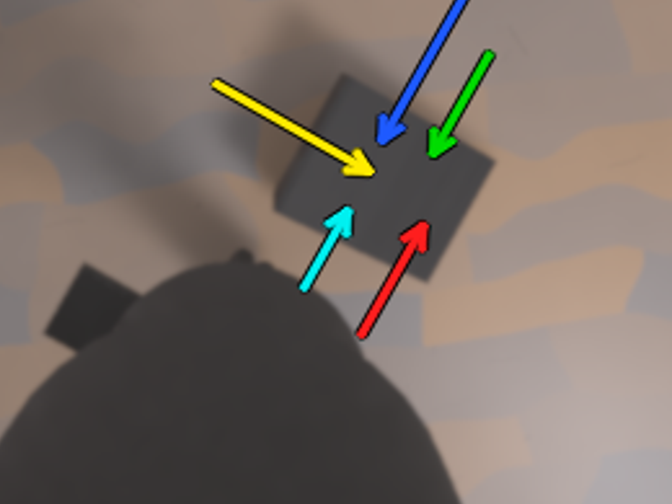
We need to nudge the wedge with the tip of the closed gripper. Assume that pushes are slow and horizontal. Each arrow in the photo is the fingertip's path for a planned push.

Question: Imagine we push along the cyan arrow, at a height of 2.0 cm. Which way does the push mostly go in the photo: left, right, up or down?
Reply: up

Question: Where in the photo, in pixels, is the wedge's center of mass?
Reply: (365, 169)

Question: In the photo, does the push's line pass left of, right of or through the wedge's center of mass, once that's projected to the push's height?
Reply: Through it

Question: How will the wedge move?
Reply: It slides along with almost no turn.
